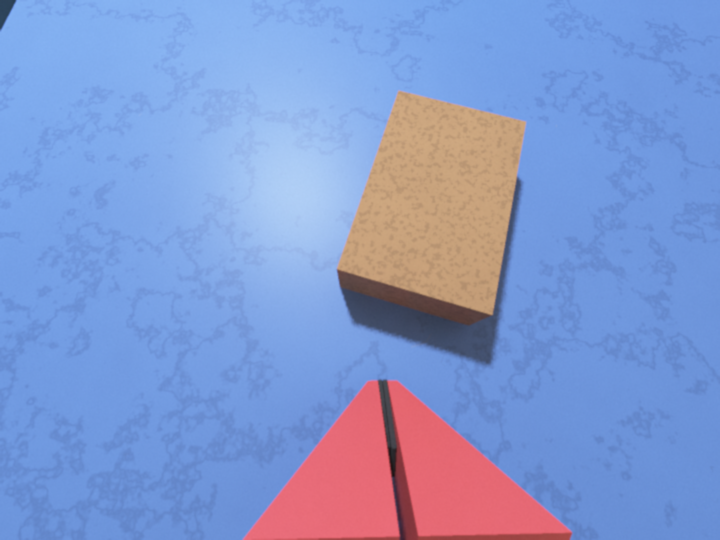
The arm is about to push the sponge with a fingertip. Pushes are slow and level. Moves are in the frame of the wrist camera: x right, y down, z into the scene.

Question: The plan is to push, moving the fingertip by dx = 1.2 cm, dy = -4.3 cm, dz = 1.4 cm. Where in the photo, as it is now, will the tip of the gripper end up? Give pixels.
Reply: (407, 278)

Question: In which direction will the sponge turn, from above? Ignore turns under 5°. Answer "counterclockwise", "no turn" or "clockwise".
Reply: no turn

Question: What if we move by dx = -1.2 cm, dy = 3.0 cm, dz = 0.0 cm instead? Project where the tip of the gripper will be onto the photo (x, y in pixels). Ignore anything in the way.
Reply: (350, 470)

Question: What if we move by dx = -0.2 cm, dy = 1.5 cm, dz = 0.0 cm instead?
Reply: (376, 433)
